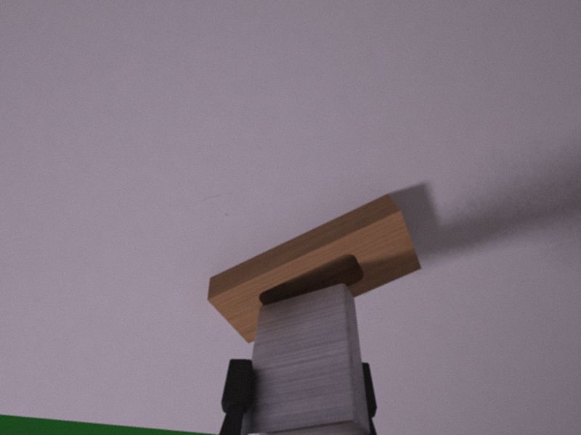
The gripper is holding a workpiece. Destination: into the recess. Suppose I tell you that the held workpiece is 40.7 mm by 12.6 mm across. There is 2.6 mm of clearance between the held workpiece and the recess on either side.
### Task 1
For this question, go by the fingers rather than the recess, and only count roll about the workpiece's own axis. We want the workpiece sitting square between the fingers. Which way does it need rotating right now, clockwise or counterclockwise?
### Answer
It needs rotating clockwise, by 27°.
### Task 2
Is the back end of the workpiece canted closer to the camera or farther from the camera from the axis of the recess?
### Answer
farther
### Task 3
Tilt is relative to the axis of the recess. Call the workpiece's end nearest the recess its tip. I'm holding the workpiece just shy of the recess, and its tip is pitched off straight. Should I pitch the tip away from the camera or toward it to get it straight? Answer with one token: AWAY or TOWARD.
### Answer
AWAY
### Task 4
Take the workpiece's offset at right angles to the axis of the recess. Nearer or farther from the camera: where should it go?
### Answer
nearer
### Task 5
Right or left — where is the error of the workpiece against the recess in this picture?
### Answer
Left
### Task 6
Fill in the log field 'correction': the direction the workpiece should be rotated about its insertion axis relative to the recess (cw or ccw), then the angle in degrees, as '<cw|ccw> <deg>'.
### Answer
cw 2
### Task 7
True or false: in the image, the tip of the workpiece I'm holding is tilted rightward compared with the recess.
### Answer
True
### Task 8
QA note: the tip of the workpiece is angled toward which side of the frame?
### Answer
Right
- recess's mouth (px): [311, 286]
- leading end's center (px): [305, 303]
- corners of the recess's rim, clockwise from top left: [255, 295], [352, 251], [366, 278], [274, 318]
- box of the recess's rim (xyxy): [255, 251, 366, 318]
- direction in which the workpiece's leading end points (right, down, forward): [0.05, -0.62, 0.78]
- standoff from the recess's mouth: 4 mm
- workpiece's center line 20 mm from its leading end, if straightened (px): [314, 341]
